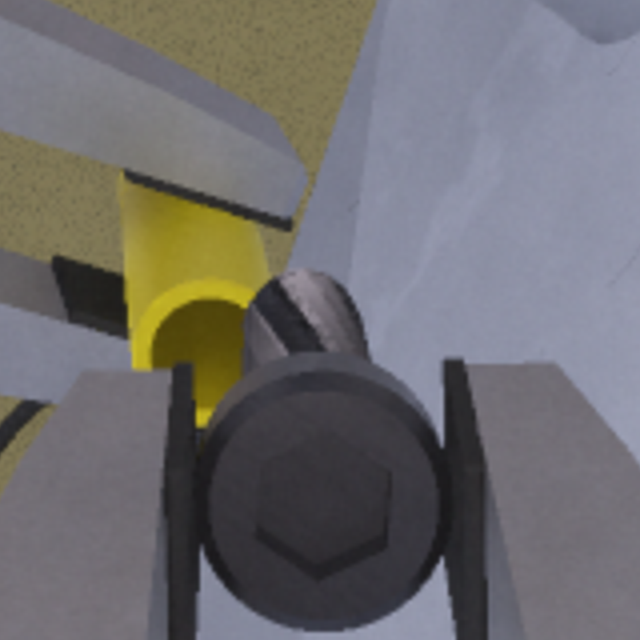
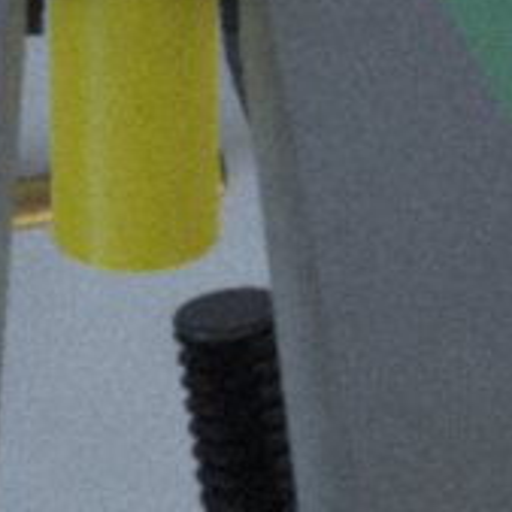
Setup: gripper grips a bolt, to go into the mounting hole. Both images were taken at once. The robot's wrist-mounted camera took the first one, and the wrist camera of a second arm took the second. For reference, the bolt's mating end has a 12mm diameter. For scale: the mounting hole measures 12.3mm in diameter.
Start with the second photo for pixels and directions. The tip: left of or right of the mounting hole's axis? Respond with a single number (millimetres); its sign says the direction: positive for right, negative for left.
9.0

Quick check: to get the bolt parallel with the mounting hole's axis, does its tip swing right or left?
right

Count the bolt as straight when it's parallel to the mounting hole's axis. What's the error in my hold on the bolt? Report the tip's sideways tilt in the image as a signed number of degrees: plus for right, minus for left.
-8.6°

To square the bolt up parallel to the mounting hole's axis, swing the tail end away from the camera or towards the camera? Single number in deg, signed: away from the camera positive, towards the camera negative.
7.6

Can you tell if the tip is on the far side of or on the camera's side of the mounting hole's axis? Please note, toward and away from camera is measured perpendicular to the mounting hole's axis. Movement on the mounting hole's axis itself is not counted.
far side

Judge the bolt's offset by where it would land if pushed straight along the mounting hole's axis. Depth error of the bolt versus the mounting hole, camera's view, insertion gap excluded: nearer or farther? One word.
farther

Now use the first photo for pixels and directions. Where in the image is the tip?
(302, 327)

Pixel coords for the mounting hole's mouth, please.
(209, 354)

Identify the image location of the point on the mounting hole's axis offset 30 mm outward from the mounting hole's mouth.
(227, 469)

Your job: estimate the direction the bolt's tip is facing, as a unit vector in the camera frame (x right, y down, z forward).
[0.02, 0.01, 1.00]

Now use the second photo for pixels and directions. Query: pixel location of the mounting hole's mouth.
(135, 235)

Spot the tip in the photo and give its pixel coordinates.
(228, 307)

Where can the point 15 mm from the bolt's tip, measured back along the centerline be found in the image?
(253, 462)

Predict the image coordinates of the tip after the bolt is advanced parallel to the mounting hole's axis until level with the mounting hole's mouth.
(227, 207)

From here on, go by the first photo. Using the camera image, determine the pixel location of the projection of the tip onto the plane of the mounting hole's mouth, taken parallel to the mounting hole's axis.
(293, 293)

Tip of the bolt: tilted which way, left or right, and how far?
1.9° to the right
